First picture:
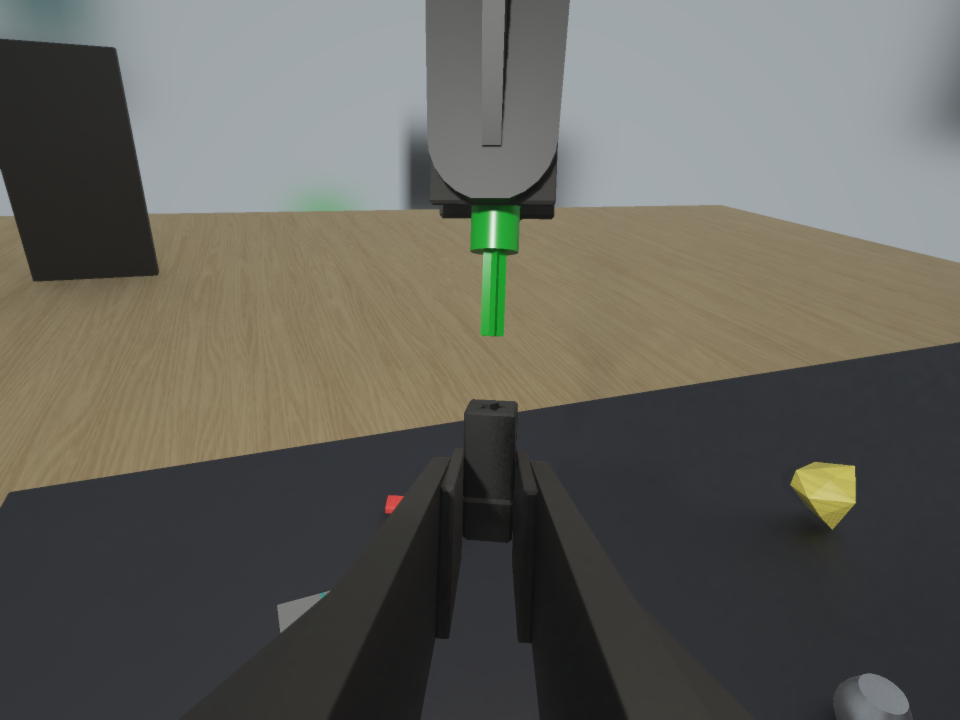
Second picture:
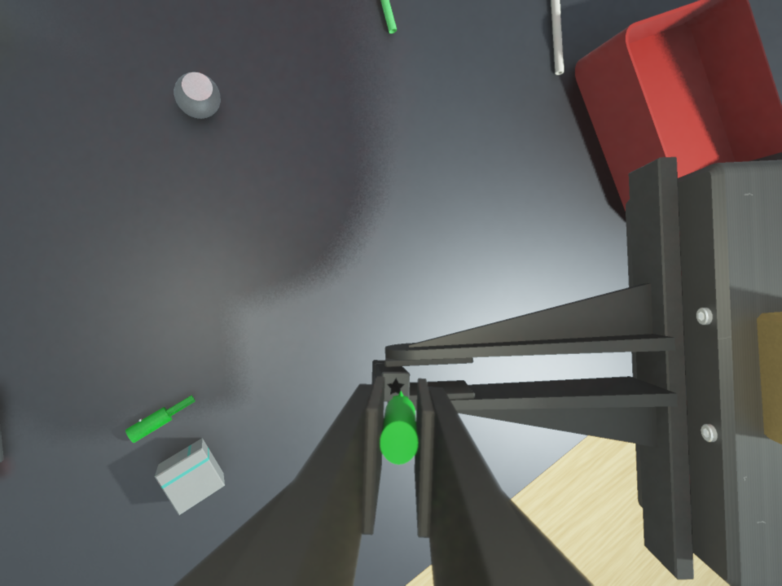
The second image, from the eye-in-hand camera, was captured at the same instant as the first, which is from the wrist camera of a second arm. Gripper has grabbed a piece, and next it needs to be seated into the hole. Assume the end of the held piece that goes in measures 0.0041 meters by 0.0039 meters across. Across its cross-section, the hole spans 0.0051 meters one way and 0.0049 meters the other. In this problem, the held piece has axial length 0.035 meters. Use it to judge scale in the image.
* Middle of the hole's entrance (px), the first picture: (491, 406)
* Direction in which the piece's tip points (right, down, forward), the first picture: [-0.04, 1.00, 0.02]
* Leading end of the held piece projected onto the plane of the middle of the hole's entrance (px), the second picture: (393, 388)
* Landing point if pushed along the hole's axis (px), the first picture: (489, 404)
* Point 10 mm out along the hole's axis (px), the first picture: (493, 349)
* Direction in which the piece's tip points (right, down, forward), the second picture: [0.03, -0.01, 1.00]
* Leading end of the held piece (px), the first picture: (491, 336)
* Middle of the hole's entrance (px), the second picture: (395, 387)

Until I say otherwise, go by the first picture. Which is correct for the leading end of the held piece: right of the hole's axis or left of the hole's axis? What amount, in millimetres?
0 mm

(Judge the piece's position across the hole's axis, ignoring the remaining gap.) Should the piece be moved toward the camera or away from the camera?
toward the camera
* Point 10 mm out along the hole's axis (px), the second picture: (401, 395)

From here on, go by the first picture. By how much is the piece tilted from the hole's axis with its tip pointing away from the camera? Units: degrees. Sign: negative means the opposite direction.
-11

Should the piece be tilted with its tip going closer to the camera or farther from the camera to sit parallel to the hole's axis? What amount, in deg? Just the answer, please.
11° farther
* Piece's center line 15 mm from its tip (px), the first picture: (494, 248)
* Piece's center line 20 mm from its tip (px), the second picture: (399, 420)
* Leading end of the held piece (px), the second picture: (400, 398)
